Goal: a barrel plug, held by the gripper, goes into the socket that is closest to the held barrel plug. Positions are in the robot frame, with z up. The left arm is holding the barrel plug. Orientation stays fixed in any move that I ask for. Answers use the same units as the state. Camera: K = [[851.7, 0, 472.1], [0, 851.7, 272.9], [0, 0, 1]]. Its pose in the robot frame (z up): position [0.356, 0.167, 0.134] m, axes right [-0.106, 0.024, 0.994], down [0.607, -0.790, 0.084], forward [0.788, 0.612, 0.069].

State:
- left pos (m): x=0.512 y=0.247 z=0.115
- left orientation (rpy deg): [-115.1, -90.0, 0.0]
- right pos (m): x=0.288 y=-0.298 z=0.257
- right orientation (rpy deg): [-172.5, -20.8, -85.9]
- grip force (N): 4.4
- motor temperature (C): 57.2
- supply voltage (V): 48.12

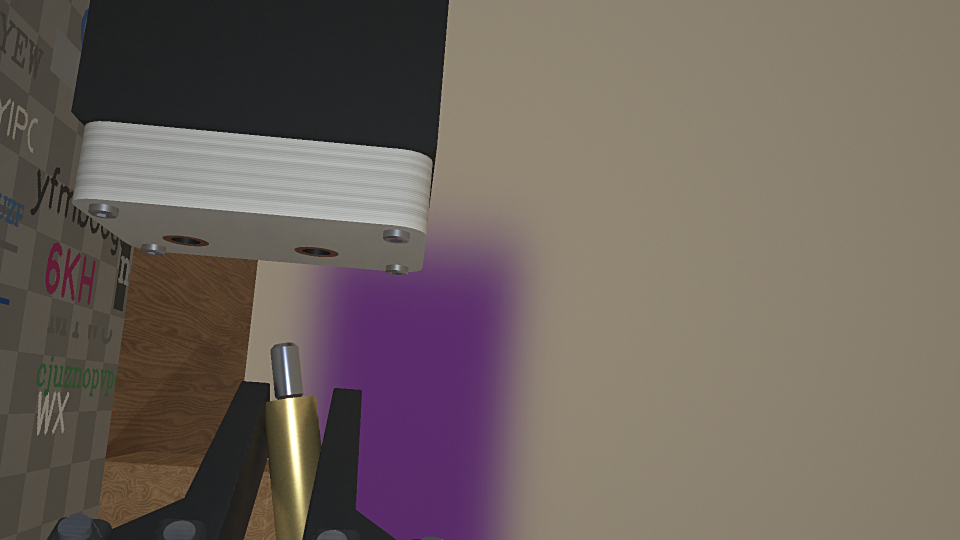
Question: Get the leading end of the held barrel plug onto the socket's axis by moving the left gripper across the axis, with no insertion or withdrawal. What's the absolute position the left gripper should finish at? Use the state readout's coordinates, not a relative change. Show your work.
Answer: Now at x=0.512 y=0.247 z=0.115
Move by x=0.005 y=0.003 z=0.004
x: 0.512 + 0.005 = 0.517
y: 0.247 + 0.003 = 0.250
z: 0.115 + 0.004 = 0.119
So: x=0.517 y=0.250 z=0.119
